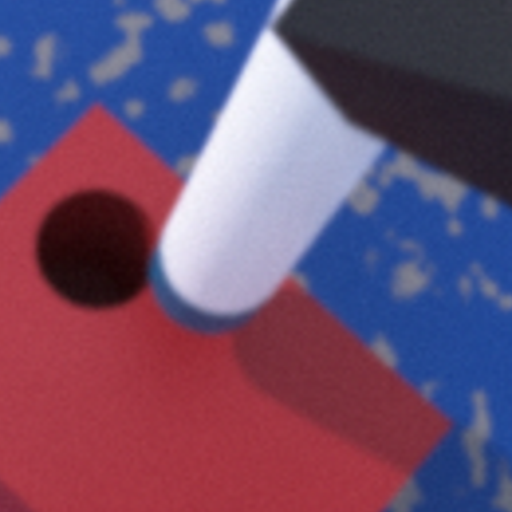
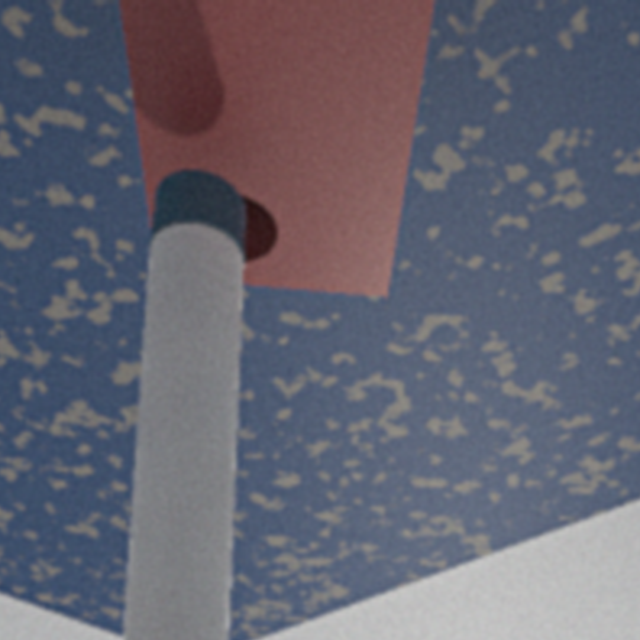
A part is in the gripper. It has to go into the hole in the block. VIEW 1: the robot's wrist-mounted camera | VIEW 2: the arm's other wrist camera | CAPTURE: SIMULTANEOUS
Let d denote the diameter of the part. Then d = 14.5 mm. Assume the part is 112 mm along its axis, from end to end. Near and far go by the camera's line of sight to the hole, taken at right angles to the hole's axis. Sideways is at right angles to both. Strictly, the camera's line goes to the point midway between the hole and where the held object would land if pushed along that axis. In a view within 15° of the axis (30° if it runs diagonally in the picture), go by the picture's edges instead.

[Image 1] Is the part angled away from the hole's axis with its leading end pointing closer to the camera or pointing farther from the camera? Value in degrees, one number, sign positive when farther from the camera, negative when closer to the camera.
0.0
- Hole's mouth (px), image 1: (97, 248)
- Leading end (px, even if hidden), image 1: (208, 277)
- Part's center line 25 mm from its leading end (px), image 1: (245, 217)
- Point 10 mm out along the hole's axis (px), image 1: (106, 225)
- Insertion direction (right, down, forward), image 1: [-0.18, 0.38, 0.91]
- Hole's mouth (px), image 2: (233, 229)
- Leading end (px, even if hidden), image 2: (200, 201)
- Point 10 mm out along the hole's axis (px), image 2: (231, 277)
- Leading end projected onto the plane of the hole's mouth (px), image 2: (202, 164)
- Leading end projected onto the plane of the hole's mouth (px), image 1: (198, 292)
